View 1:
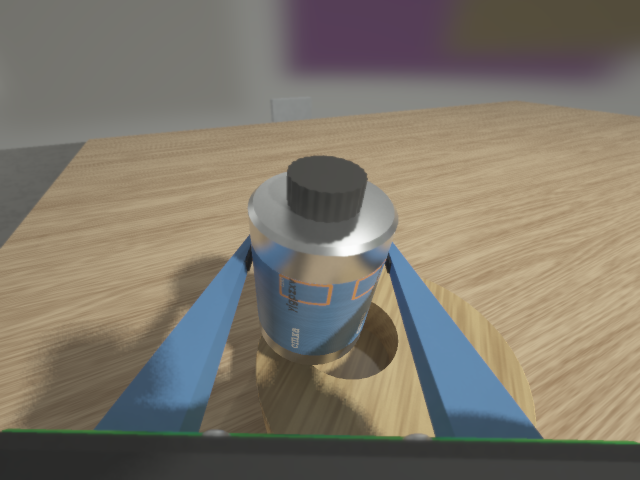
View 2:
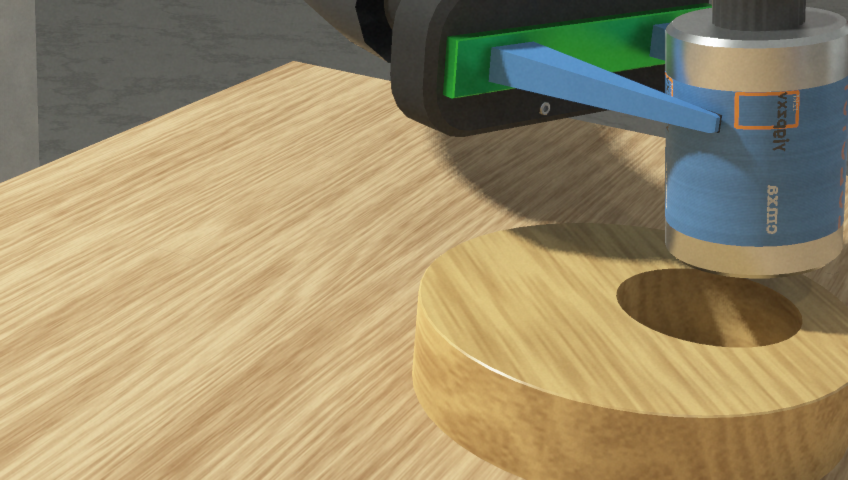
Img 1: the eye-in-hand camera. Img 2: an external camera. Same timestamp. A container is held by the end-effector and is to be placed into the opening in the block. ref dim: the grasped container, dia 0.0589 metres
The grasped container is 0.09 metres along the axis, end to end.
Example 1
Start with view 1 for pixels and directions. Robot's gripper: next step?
Swing the container's upper end 5° left and 6° away from the camera, pivoting on its lower end. Move the container 21.7 mm right and 3.8 mm away from the camera. Then push it straight in.
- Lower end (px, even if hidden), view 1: [310, 316]
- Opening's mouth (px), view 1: [346, 330]
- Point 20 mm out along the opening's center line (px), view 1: [348, 308]
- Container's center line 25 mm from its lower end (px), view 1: [314, 288]
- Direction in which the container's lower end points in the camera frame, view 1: [-0.08, 0.75, 0.65]
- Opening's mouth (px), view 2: [708, 305]
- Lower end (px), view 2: [752, 248]
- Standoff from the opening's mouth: 15.6 mm
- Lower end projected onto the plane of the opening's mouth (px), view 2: [745, 289]
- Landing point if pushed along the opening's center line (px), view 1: [311, 333]
